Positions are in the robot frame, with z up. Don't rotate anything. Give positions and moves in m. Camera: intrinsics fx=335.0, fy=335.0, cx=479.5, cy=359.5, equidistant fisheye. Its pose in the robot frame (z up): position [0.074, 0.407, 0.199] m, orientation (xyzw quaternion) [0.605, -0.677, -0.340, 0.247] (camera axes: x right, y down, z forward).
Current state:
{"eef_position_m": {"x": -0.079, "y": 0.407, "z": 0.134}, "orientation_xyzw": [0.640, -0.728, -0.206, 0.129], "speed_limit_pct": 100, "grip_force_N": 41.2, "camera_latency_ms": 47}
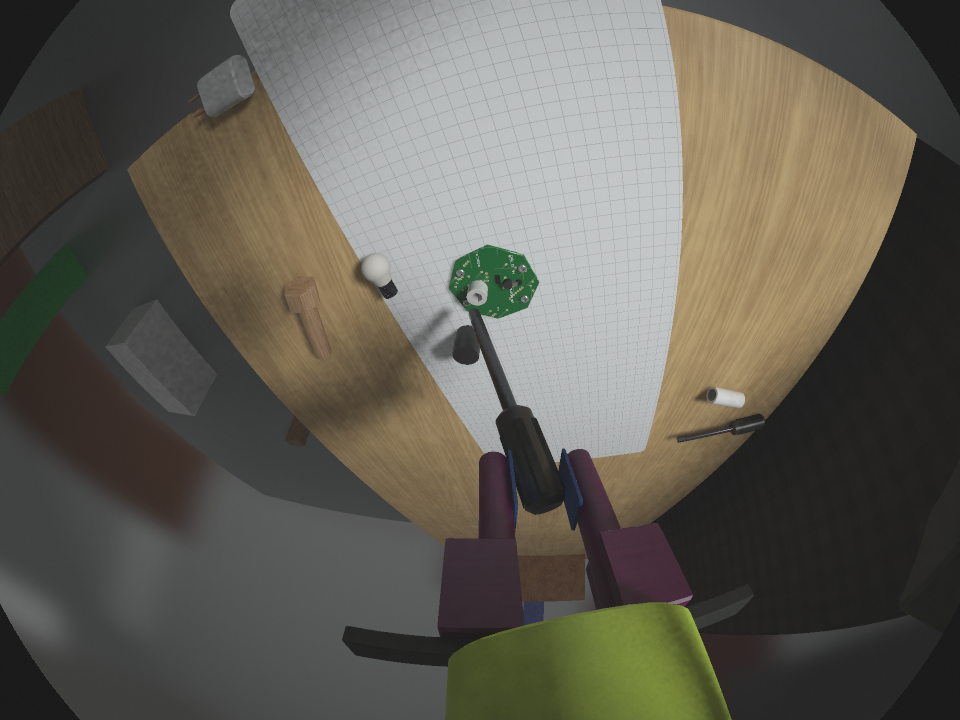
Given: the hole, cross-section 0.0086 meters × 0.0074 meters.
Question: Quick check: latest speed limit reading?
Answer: 100%
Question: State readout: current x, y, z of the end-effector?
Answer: {"x": -0.079, "y": 0.407, "z": 0.134}
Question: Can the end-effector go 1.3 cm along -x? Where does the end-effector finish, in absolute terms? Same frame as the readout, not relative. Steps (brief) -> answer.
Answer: Now at {"x": -0.079, "y": 0.407, "z": 0.134}
Move by {"x": -0.013, "y": 0.000, "z": 0.000}
x: -0.079 - 0.013 = -0.092
y: 0.407 + 0.000 = 0.407
z: 0.134 + 0.000 = 0.134
Final answer: {"x": -0.092, "y": 0.407, "z": 0.134}
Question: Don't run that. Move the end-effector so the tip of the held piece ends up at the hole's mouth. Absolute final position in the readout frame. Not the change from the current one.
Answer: {"x": -0.077, "y": 0.405, "z": 0.120}
